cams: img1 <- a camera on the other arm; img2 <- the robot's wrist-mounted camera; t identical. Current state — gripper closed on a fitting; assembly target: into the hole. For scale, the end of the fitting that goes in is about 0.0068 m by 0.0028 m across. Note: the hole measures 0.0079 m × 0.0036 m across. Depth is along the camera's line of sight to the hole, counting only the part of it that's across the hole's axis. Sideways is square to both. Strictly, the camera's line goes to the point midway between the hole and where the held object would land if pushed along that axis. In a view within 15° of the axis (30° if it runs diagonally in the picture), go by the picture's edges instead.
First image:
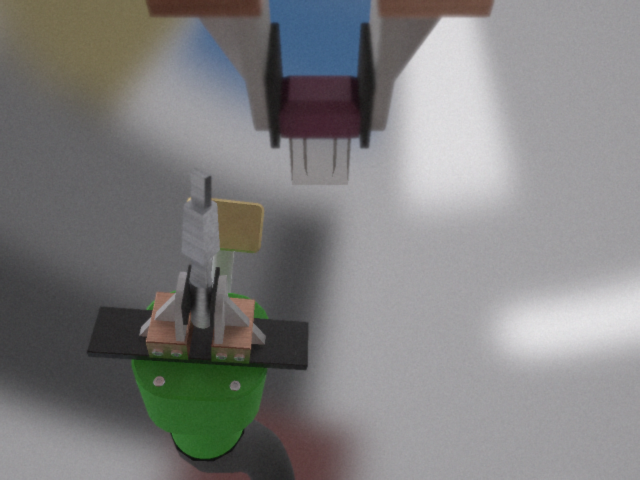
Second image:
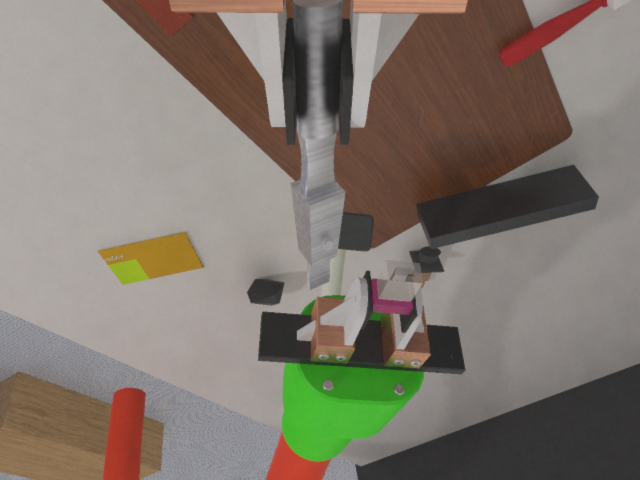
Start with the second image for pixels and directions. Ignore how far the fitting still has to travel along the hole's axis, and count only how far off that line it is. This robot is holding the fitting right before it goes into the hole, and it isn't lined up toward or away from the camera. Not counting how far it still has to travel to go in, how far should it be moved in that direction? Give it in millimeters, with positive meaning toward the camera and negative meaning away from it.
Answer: -38.1 mm

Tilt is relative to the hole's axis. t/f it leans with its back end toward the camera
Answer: false

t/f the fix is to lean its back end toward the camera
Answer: true

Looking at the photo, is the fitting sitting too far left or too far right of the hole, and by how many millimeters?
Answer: Too far left, 24.6 mm

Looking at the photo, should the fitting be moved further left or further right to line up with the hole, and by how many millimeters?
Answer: Further right, 24.6 mm

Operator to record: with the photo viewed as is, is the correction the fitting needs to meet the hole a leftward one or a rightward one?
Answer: Rightward

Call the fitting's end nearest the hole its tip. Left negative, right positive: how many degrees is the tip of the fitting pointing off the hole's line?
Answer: 12°

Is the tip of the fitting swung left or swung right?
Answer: It's swung right.

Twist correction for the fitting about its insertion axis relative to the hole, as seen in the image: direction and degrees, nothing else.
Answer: clockwise 30°

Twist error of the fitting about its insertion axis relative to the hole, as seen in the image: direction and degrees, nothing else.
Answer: counterclockwise 30°
